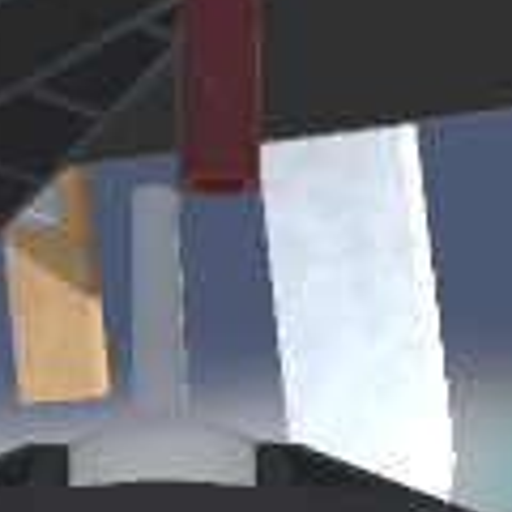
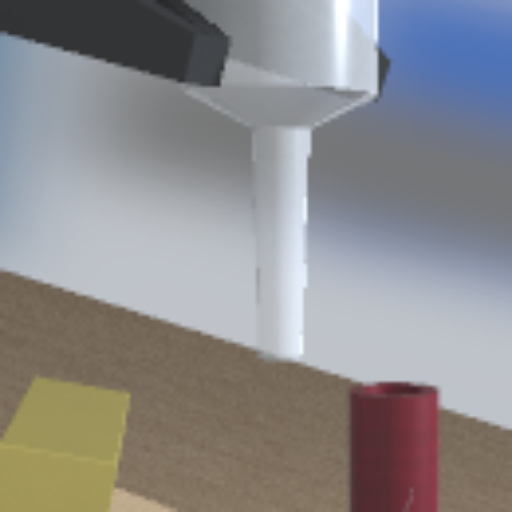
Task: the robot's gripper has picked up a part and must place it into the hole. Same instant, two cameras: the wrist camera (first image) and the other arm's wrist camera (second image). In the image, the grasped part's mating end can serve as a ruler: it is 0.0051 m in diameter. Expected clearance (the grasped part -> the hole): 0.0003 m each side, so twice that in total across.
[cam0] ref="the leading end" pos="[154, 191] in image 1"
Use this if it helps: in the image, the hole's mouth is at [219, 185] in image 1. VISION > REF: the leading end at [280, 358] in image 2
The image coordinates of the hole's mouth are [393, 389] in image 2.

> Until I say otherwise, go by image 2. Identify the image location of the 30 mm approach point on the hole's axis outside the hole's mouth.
[393, 54]
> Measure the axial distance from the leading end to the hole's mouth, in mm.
3.0 mm
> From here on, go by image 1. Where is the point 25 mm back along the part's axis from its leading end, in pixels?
[161, 456]
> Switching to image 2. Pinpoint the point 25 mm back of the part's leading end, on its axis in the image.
[280, 79]
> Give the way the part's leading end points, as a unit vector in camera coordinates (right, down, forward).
[-0.02, 0.98, 0.21]
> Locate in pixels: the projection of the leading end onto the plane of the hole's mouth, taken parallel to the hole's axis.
[281, 389]
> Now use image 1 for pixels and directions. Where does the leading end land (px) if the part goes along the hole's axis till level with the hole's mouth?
[154, 161]
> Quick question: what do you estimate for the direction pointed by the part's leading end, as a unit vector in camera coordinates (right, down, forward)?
[-0.03, -0.97, 0.25]
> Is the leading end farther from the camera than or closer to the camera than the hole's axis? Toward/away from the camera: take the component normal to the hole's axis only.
closer
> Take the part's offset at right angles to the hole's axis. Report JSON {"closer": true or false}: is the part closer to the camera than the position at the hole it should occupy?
{"closer": true}
